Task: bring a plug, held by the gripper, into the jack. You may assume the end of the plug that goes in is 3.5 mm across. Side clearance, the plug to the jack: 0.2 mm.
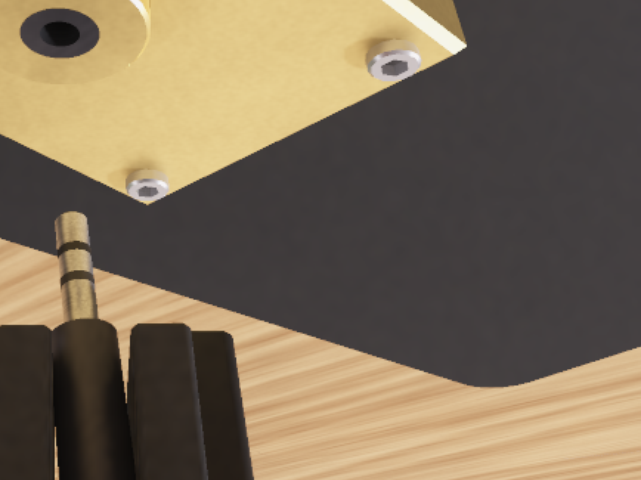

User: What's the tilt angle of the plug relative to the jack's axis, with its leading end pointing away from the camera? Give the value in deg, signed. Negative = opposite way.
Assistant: 9
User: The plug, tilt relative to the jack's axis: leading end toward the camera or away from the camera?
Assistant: Away
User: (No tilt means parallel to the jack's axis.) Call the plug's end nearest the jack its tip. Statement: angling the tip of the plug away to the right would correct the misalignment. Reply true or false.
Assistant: true
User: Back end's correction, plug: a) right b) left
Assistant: b
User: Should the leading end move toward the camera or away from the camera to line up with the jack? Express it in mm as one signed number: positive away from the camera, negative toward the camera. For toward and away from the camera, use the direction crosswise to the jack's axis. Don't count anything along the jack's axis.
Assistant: -23.3
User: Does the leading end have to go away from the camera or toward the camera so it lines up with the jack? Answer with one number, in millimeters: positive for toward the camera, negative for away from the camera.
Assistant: 23.3
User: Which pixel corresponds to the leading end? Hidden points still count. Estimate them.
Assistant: (70, 217)
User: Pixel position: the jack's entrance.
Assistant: (59, 33)
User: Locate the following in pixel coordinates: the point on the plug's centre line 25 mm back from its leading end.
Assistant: (94, 451)
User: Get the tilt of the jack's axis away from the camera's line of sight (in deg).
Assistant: 51 degrees
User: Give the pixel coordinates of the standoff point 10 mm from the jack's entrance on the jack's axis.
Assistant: (55, 122)
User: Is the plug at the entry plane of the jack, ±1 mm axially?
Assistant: No
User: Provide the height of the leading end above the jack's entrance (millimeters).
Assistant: 7.0 mm
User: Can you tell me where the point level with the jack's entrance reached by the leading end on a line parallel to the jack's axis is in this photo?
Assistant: (72, 162)
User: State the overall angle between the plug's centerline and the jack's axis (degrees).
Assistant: 11 degrees
